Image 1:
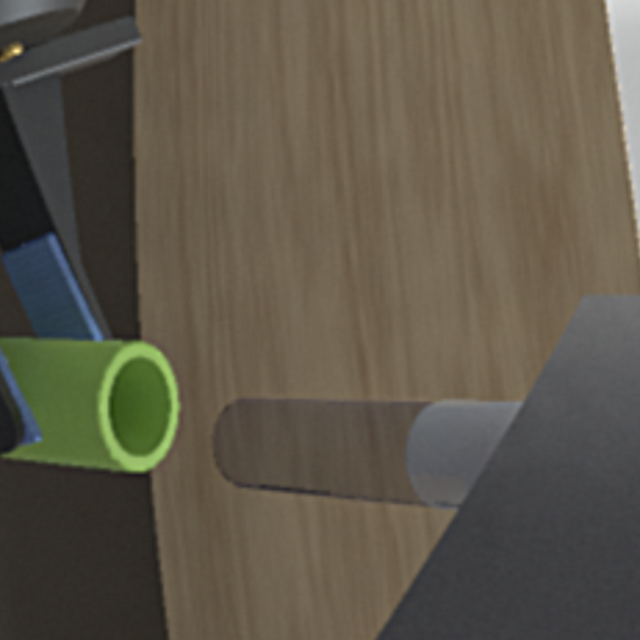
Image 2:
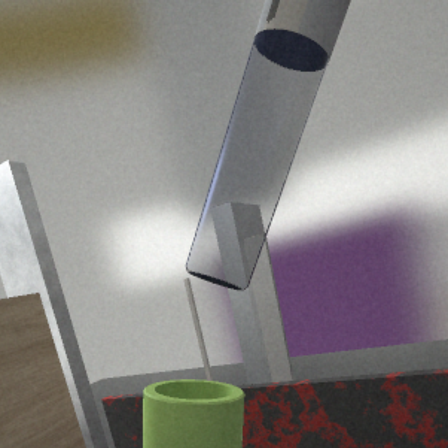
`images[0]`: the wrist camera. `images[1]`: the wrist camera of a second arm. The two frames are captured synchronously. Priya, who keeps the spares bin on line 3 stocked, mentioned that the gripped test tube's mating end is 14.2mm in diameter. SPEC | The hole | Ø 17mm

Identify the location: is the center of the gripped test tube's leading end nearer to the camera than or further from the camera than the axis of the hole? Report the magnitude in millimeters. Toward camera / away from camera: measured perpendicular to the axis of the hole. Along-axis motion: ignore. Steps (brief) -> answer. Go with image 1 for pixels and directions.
Image 1: tip at [245, 442], hole at [140, 406]
Image 2: tip at [215, 280], hole at [193, 389]
Let g be the gap along the axis, d the offset away from image 1's camera, and s the offset downward in image 1
s ≈ 4.7 mm
In image 1 it looks 16.6 mm out along the axis: 0.77 g + 0.64 d - 0.01 s = 16.6
In image 2 it looks 3.9 mm across the axis (right is positive): -0.88 d + 0.47 s = 3.9
Solving: g = 23.2 mm, d = -1.9 mm
=> nearer, 1.9 mm

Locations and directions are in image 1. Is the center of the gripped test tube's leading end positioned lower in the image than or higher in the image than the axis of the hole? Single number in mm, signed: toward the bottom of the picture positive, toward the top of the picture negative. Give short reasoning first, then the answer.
Tip at [245, 442], hole at [140, 406]
Gap along the axis ≈ 23.2 mm
Pushed straight in, it lands at [132, 434]
Its miss has a component of 28.1 px toward the bottom of the picture
Scale that way ≈ 6.0 px/mm
Offset = 28.1 / 6.0 = 4.7 mm
=> 4.7

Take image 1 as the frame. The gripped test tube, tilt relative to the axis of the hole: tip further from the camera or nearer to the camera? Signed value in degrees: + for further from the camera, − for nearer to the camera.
18
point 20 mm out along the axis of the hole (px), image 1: [236, 412]
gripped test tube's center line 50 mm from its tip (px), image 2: [305, 7]
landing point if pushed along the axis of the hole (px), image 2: [211, 386]
